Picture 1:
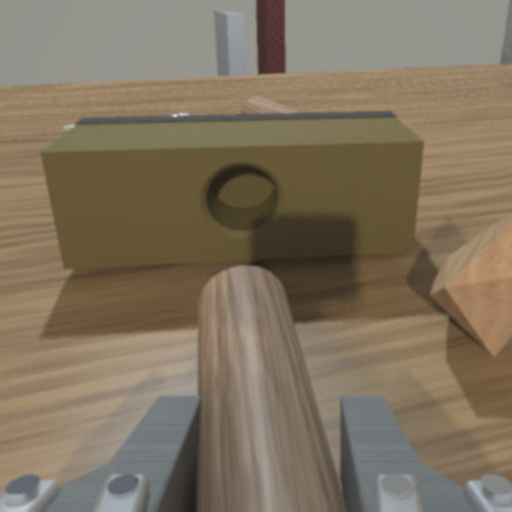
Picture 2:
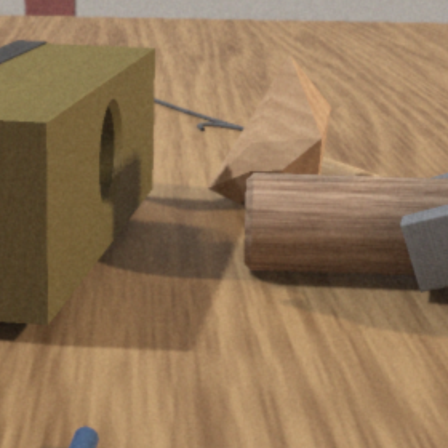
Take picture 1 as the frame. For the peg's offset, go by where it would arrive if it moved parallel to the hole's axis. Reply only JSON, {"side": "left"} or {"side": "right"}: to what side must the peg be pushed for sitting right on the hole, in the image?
{"side": "left"}

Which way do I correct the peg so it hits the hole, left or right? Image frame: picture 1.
left

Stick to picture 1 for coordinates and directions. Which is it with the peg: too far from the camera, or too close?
Too far from the camera, 17 mm.

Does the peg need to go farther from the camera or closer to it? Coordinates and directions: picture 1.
Closer to the camera, by 17 mm.

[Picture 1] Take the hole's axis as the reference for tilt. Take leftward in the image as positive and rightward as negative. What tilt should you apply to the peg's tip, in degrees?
-5°

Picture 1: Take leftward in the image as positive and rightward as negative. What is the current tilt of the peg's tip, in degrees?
5°

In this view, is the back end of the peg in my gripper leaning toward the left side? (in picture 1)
No
